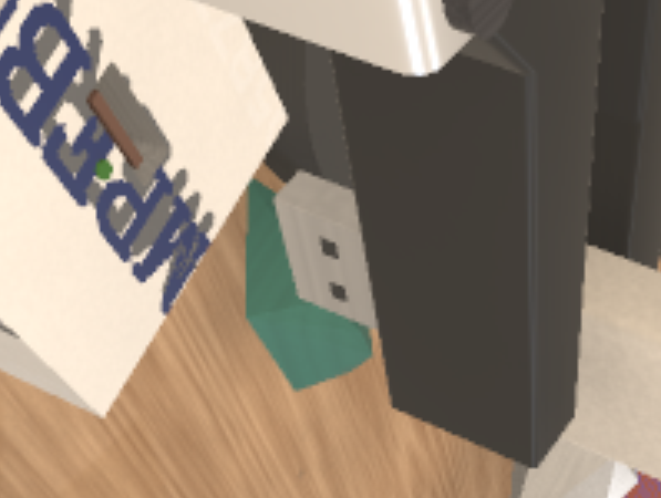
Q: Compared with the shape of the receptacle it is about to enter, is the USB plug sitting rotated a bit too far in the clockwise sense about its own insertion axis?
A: Yes

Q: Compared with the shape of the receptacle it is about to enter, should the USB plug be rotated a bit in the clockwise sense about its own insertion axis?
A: No

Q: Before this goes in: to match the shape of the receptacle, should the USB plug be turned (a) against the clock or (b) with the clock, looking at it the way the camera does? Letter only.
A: a

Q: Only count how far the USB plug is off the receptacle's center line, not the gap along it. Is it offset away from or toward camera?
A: Toward

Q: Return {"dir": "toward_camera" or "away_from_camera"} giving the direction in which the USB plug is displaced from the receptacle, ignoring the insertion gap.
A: {"dir": "toward_camera"}

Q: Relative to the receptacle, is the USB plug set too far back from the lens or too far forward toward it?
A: Too far forward toward the lens, 1.1 mm.

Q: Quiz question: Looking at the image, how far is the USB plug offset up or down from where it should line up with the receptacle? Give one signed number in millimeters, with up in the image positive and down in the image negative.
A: -3.7 mm

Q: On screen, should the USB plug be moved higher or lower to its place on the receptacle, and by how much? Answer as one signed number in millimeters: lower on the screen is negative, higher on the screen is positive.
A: +3.7 mm

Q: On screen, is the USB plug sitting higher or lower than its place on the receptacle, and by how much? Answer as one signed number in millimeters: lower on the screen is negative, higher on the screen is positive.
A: -3.7 mm
